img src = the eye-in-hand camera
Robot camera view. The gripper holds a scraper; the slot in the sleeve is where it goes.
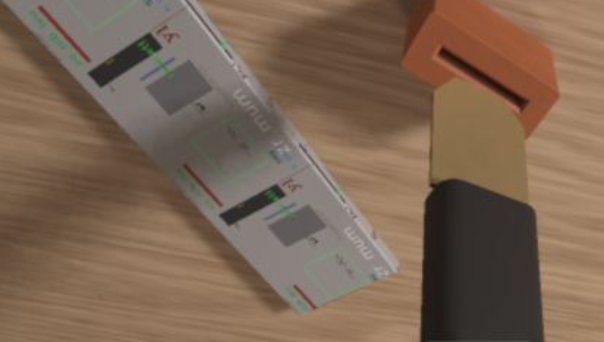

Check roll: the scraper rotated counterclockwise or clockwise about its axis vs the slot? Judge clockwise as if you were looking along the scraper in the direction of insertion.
Counterclockwise
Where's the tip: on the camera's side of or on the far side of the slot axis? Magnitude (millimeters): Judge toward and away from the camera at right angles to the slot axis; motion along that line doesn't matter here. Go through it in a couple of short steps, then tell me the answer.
Tip at (478, 88), slot at (481, 79)
Gap along the axis ≈ 10.6 mm
Pushed straight in, it lands at (478, 68)
Its miss has a component of 11.6 px towards the camera
Scale that way ≈ 4.05 px/mm
Offset = 11.6 / 4.05 = 2.9 mm
Final answer: Camera's side, 2.9 mm
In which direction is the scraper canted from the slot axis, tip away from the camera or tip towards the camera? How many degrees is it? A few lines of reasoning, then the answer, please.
If it were straight, the scraper would be seen about 25° from end-on
It's seen about 40° from end-on
Its rear end leans 40 - 25 = 15° away from the camera, so its tip points towards the camera
Final answer: Towards, 15°
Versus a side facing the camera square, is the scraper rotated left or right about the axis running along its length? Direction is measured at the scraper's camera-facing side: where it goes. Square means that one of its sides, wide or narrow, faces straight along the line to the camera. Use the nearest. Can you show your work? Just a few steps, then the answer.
Across its tip, its midline runs from (454, 77) to (501, 98)
Square to the camera, that would run from (451, 88) to (505, 87)
So it's rolled about 29° right
Final answer: Right
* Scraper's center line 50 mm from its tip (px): (481, 263)
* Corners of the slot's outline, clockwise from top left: (441, 48), (525, 101), (519, 109), (436, 57)
